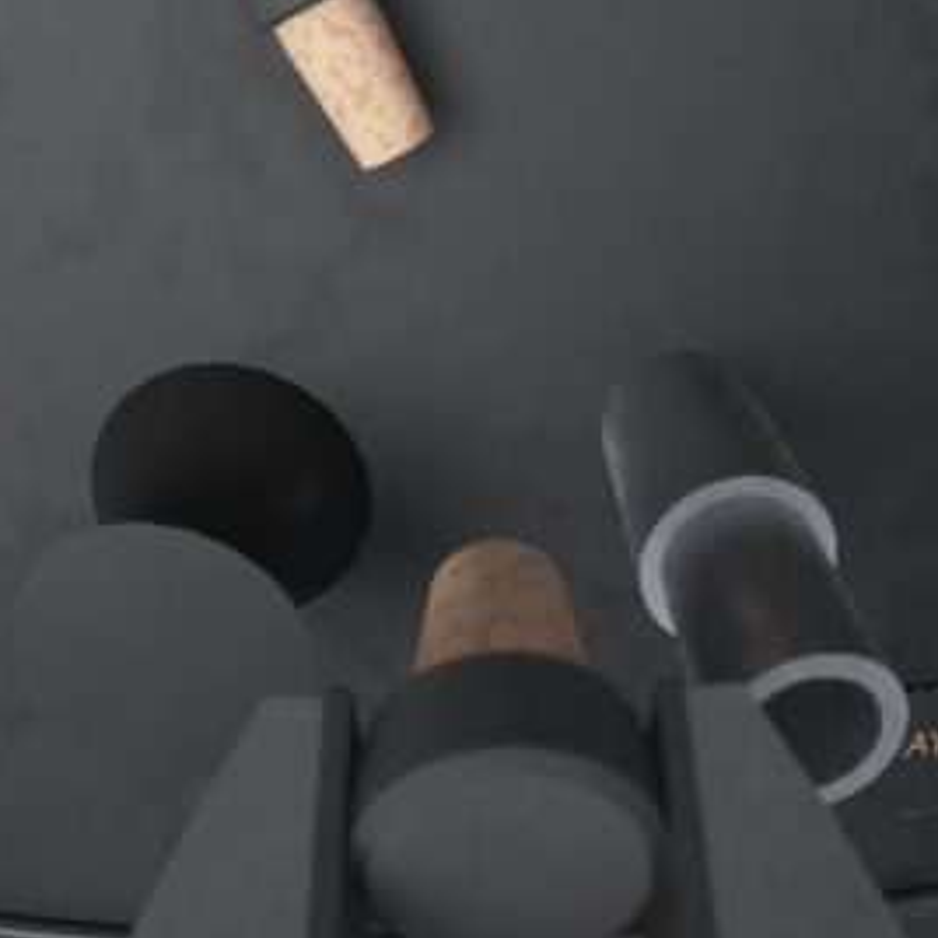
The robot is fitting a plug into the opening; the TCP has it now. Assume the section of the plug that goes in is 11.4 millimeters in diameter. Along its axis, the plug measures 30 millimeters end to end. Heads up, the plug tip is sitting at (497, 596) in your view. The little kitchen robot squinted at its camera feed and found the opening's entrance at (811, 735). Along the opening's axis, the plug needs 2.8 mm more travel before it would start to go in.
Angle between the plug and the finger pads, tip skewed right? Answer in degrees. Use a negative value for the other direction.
0
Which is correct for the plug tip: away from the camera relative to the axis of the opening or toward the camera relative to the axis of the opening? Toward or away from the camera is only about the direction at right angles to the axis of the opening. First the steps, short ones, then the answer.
Tip at (497, 596), opening at (811, 735)
Gap along the axis ≈ 2.8 mm
Pushed straight in, it lands at (496, 577)
Its miss has a component of 233.6 px toward the camera
Scale that way ≈ 10.53 px/mm
Offset = 233.6 / 10.53 = 22.2 mm
So: toward
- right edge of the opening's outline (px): (882, 713)
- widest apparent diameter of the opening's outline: 150 px
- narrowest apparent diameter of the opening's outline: 107 px
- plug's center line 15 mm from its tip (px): (502, 717)
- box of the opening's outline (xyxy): [739, 676, 882, 791]
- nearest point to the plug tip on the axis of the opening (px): (819, 756)
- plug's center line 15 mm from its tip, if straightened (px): (502, 717)
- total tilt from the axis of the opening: 0°
